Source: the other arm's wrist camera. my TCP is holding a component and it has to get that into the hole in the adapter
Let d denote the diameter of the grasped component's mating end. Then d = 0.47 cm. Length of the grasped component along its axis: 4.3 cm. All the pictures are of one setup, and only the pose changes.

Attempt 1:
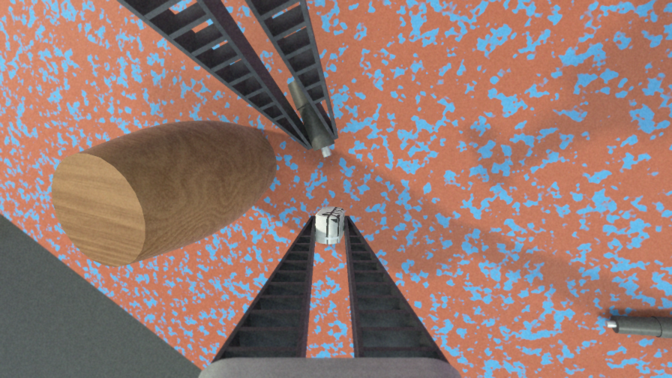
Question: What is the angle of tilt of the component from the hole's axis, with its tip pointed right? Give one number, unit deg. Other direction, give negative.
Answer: 23

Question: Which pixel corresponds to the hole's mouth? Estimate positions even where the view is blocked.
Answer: (326, 214)

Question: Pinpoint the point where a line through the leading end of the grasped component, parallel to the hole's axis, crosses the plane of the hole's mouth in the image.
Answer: (325, 217)

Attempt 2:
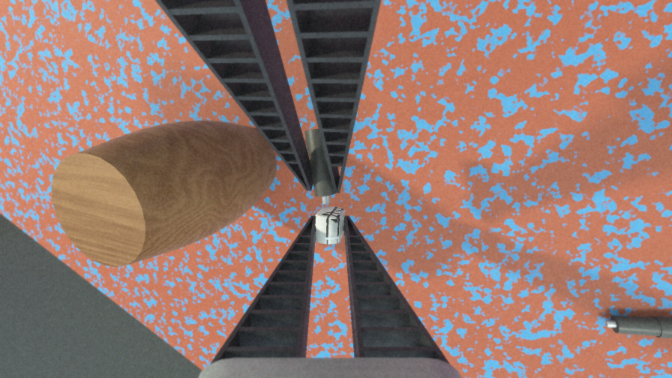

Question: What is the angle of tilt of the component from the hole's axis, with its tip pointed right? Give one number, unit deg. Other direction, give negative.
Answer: 9

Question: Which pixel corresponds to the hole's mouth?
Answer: (326, 214)

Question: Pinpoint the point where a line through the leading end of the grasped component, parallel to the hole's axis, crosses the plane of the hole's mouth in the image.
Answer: (326, 215)

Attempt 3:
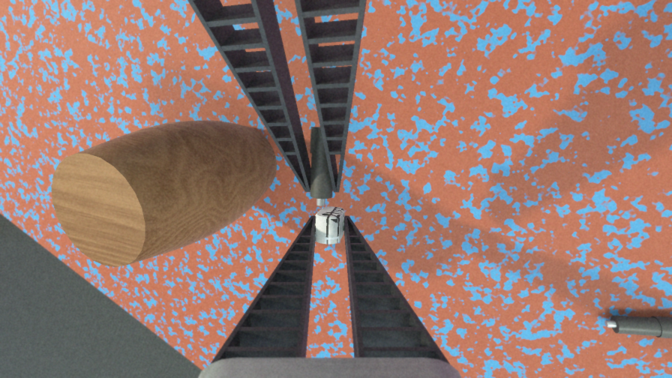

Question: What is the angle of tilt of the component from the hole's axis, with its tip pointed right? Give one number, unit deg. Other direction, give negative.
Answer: -1

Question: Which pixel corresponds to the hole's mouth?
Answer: (326, 214)

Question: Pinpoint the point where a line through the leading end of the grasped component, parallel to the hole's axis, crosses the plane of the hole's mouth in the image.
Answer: (320, 218)

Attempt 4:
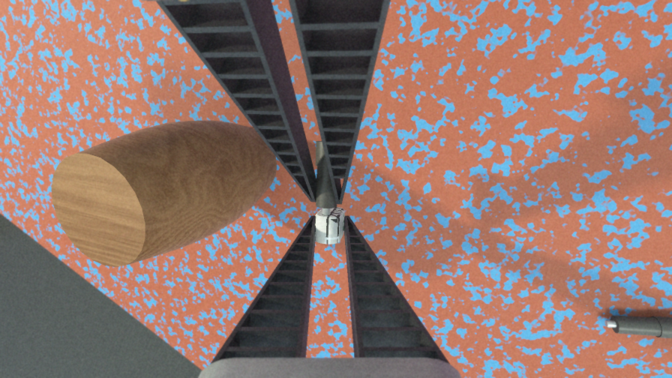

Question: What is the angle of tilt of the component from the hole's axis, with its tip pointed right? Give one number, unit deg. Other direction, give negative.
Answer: 0

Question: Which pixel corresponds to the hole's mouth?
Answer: (326, 214)

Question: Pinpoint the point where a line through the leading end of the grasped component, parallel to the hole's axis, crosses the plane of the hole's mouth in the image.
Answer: (326, 214)

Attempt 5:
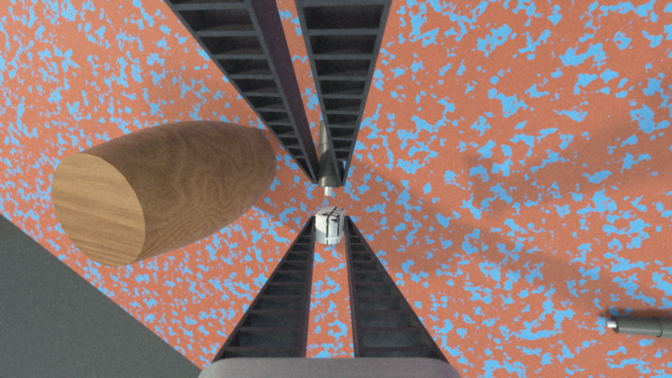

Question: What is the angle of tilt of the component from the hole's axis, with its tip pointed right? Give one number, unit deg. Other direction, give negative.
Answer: -1

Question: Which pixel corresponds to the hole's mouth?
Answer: (326, 214)

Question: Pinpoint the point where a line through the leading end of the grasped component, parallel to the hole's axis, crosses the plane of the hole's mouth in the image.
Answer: (327, 216)
